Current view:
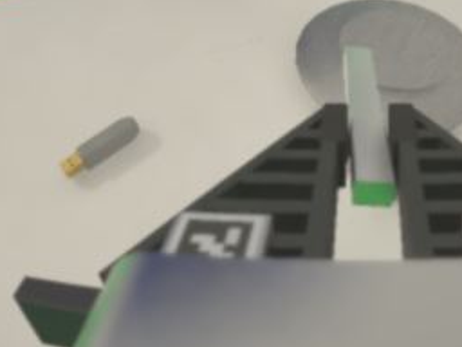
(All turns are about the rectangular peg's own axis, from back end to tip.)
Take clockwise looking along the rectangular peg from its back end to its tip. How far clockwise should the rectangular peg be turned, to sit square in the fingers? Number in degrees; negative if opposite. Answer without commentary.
-8
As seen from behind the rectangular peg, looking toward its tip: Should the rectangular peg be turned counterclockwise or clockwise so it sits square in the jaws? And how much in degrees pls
8 degrees counterclockwise
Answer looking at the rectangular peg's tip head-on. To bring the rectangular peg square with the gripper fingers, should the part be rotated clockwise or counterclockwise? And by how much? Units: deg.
8 degrees clockwise
